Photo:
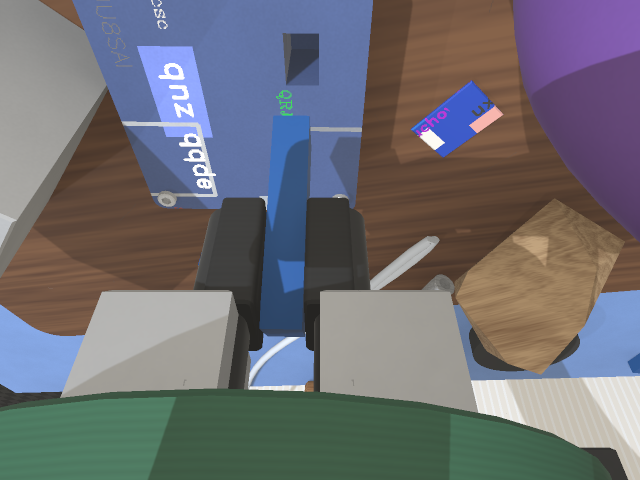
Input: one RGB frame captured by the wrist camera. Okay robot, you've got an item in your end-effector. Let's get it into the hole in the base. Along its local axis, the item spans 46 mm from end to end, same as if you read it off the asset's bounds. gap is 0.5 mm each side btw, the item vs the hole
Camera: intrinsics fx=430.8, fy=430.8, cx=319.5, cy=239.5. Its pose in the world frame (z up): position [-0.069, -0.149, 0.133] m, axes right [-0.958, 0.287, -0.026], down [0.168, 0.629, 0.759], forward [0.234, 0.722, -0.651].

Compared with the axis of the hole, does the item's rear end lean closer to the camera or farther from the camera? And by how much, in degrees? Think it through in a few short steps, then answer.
If it were straight, the item would be seen about 36° from end-on
It's seen about 57° from end-on
Its rear end leans 57 - 36 = 21° farther from the camera, so its leading end points closer to the camera
=> Farther, 21°
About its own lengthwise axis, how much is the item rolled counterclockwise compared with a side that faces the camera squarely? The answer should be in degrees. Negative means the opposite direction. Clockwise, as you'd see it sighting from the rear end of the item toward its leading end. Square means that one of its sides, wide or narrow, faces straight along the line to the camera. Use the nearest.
+5
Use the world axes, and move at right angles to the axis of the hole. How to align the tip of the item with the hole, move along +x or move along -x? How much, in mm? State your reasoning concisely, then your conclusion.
Move right ≈ 0.0 mm, along [-0.91, 0.42, 0.00]
Move farther from the camera ≈ -4.5 mm, along [0.42, 0.91, 0.00]
x: 0.0 × -0.91 + -4.5 × 0.42 = -1.9 mm
=> -x, 1.9 mm
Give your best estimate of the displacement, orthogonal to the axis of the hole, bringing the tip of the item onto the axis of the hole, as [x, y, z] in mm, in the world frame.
[-1.9, -4.1, 0.0]
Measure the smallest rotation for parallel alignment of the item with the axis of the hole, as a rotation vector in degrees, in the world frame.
[21, -6, 0]
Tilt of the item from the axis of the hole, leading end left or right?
Left
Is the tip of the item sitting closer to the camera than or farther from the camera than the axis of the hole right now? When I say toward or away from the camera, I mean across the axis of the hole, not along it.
Farther
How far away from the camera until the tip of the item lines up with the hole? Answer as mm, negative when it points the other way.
-4.5
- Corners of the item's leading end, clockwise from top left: [273, 115], [309, 115], [311, 147], [279, 146]
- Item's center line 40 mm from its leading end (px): [284, 304]
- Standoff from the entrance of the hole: 25.0 mm
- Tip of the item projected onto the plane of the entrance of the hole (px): [299, 76]
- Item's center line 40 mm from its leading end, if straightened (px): [277, 271]
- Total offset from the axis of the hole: 4.5 mm
